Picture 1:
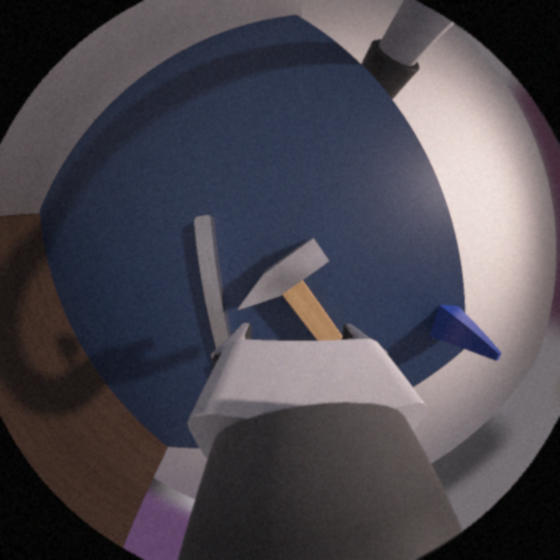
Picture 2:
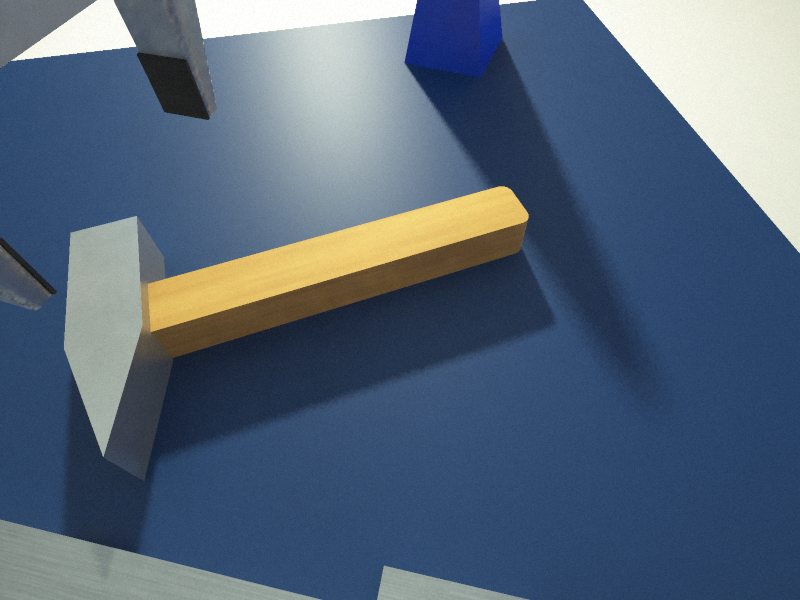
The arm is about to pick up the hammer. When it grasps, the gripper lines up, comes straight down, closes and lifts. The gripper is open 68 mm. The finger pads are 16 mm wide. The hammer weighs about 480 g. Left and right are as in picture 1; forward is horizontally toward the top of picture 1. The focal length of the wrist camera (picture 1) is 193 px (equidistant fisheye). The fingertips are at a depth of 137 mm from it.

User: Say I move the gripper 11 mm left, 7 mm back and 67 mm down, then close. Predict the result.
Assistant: A finger hits the hammer on the way in.

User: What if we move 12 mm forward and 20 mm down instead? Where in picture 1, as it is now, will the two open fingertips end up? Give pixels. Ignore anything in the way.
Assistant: [254, 307] and [337, 308]

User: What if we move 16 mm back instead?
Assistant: [252, 350] and [339, 350]

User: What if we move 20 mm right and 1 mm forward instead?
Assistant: [278, 332] and [366, 330]

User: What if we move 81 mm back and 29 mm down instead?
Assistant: [260, 385] and [324, 385]
